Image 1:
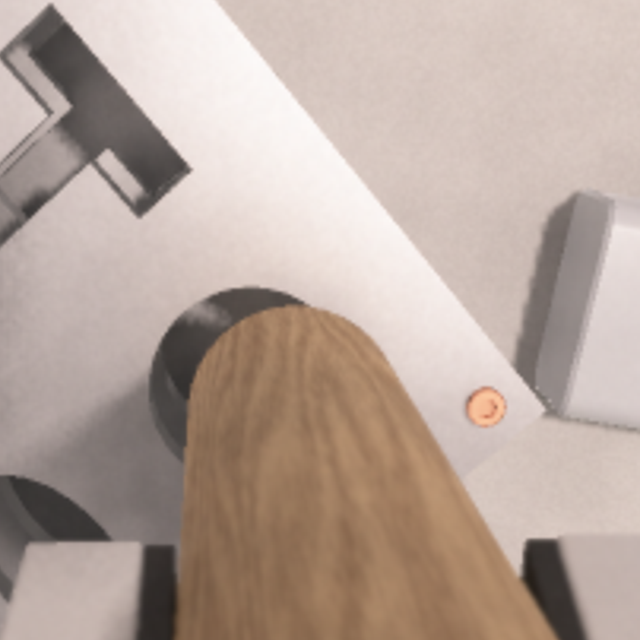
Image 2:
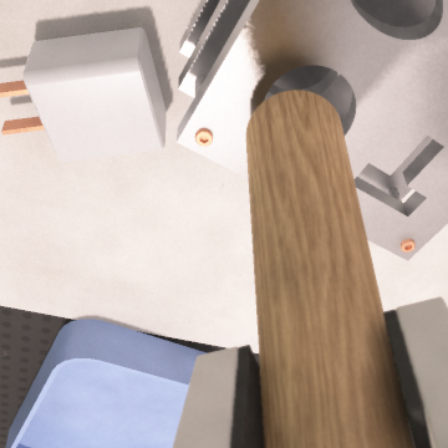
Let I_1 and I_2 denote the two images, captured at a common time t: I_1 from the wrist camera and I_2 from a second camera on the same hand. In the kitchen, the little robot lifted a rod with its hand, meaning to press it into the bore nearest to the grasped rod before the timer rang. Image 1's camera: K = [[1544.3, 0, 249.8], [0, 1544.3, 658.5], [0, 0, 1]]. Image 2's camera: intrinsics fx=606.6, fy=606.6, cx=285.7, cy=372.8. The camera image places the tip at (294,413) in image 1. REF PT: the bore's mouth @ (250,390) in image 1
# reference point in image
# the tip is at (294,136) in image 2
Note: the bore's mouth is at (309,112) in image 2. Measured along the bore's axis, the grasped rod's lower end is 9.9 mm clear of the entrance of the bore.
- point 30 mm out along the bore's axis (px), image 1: (253,449)
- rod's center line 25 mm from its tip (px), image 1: (306,464)
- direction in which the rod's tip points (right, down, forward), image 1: [-0.03, -0.36, 0.93]
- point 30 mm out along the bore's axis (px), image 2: (323,180)
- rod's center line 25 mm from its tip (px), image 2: (302,198)
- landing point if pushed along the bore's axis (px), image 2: (290,115)
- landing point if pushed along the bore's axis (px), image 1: (291,395)
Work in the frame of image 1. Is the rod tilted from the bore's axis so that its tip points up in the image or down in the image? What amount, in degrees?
1° down
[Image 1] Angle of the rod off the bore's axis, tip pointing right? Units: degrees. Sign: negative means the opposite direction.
-1
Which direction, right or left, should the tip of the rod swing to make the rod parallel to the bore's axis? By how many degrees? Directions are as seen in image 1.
1° right
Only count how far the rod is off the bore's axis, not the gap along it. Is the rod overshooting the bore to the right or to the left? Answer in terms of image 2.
left
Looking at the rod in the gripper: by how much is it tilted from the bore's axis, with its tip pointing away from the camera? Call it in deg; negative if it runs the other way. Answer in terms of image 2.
-1
